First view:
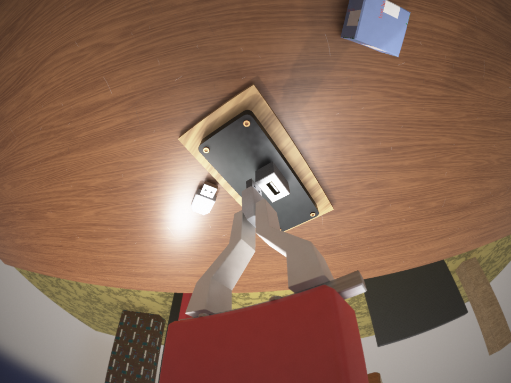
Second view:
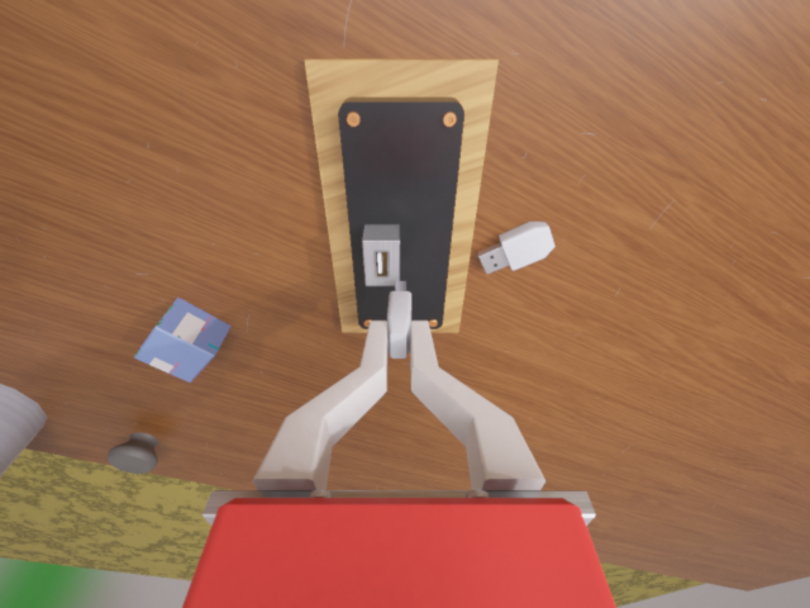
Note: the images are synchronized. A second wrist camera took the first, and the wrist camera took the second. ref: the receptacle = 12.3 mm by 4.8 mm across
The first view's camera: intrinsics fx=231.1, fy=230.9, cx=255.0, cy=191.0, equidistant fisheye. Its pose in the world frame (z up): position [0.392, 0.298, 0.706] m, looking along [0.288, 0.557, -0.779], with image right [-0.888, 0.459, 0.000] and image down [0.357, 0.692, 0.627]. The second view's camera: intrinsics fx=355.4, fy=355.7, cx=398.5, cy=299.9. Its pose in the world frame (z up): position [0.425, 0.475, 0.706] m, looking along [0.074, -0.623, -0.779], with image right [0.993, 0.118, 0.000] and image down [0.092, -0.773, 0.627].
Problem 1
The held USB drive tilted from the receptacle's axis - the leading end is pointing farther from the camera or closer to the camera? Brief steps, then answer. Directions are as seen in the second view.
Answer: If it were straight, the held USB drive would be seen about 38° from end-on
It's seen about 35° from end-on
Its back end leans 38 - 35 = 3° closer to the camera, so its leading end points farther from the camera
So: Farther

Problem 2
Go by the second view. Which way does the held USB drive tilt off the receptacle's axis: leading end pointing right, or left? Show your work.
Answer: Leading end at (401, 292)
30 mm back along its center line: (398, 338)
If it were straight, that would be at (401, 341)
The difference has a component of 3.1 px left
At about 2.7 px/mm, that's 3.1 / 2.7 = 1.1 mm
Its back end leans asin(1.1 / 30) = 2° that way, so its leading end points right
So: Right

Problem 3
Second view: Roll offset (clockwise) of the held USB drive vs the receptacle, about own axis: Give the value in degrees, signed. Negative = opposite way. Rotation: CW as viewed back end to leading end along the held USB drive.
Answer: 0

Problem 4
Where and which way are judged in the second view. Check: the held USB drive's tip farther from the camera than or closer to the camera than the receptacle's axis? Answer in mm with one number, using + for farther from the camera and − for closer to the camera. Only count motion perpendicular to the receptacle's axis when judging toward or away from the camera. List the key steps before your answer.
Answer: The second view: leading end at (401, 292), receptacle at (381, 264)
The first view: leading end at (253, 185), receptacle at (273, 188)
Let g be the gap along the axis, d the offset away from the second view's camera, and s the offset to the right in the second view
s ≈ 8.7 mm
In the second view it looks 11.5 mm out along the axis: 0.55 g + 0.84 d - 0.04 s = 11.5
In the first view it looks -3.4 mm out along the axis: 0.62 g - 0.71 d + 0.33 s = -3.4
Solving: g = 3.5 mm, d = 11.8 mm
So: 11.8

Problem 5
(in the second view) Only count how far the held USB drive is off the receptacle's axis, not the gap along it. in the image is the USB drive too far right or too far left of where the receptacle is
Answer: too far right

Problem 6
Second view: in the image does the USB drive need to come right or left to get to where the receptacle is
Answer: left
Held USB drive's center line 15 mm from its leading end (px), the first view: (254, 200)
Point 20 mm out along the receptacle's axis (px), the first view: (275, 207)
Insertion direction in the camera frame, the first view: [0.00, -0.63, 0.78]
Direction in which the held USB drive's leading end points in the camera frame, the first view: [-0.06, -0.64, 0.76]
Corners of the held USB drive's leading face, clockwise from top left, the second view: (396, 280), (406, 281), (406, 303), (396, 303)
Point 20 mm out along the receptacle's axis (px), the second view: (379, 293)
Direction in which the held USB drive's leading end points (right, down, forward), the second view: [0.04, -0.58, 0.81]
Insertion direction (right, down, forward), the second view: [0.00, -0.63, 0.78]
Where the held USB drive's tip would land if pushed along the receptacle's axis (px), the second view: (401, 287)
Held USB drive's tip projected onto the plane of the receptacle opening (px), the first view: (253, 182)

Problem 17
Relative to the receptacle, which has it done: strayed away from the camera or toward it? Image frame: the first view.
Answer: toward

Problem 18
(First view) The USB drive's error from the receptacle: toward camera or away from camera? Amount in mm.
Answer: Toward camera, 6.2 mm.
